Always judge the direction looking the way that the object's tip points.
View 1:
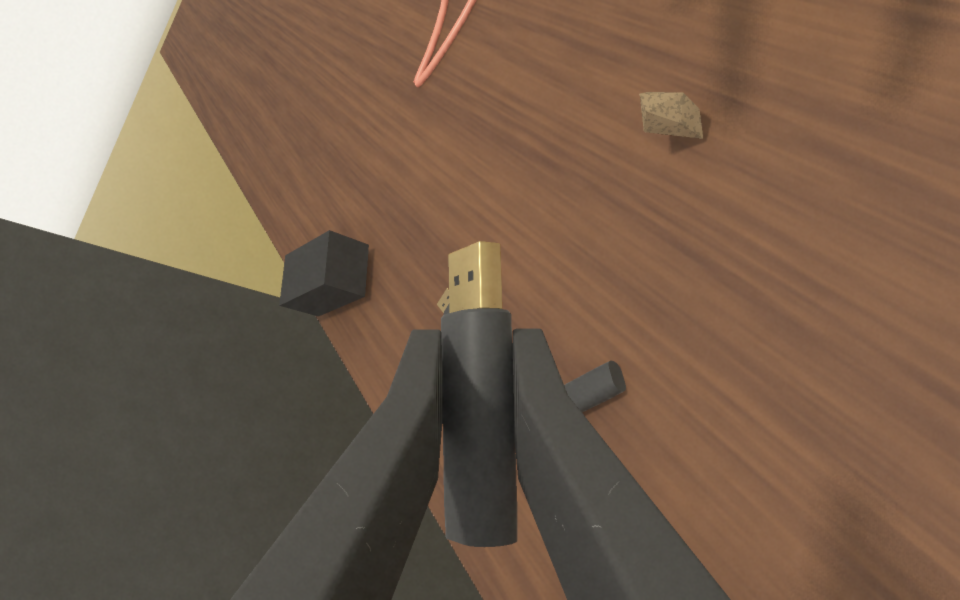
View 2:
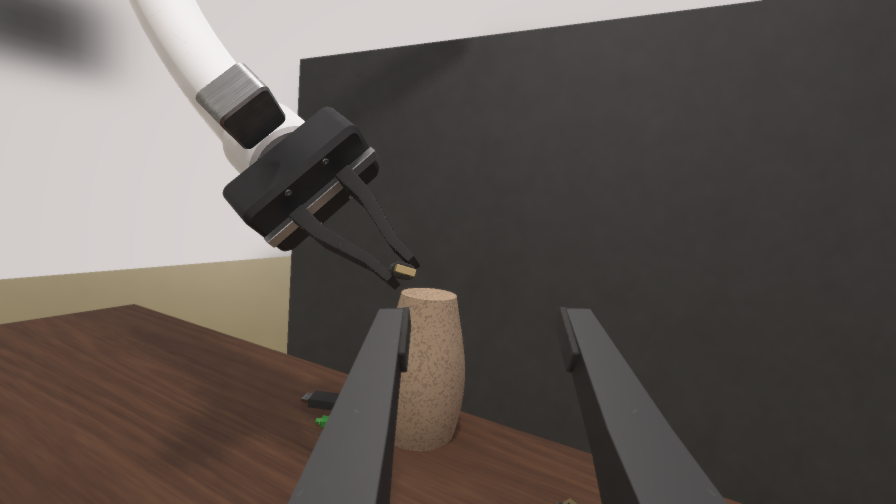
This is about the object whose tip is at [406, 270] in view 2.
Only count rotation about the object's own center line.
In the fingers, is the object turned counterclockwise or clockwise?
clockwise
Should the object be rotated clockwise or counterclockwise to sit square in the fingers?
counterclockwise
